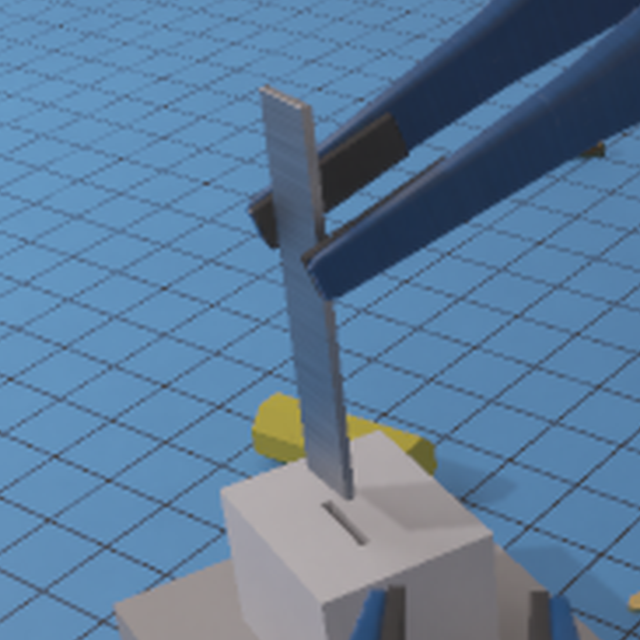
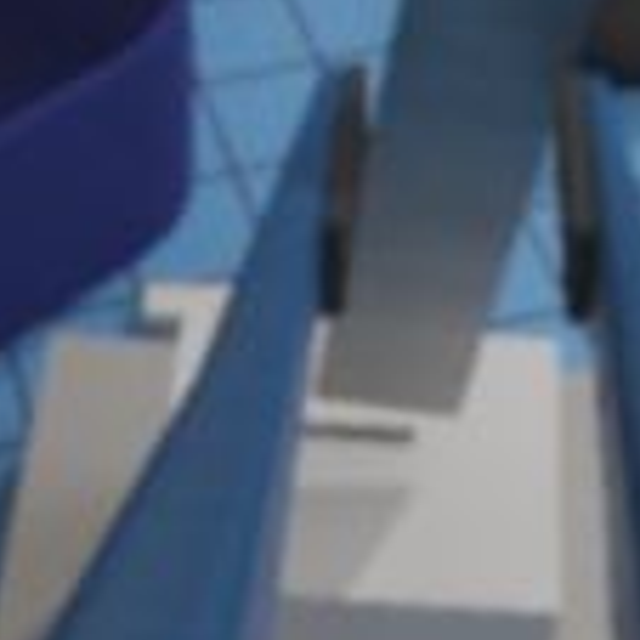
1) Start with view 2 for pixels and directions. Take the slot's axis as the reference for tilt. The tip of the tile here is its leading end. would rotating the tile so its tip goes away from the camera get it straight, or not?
no
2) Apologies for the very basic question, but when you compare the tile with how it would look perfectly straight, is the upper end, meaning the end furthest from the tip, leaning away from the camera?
No
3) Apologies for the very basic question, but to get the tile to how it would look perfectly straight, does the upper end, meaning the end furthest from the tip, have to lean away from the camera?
Yes
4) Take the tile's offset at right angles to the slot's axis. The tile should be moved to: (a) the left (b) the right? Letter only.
a
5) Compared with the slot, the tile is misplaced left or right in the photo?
Right
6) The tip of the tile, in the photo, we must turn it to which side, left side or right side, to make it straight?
right
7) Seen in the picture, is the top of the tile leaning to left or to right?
right
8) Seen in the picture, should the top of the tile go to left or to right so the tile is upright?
left
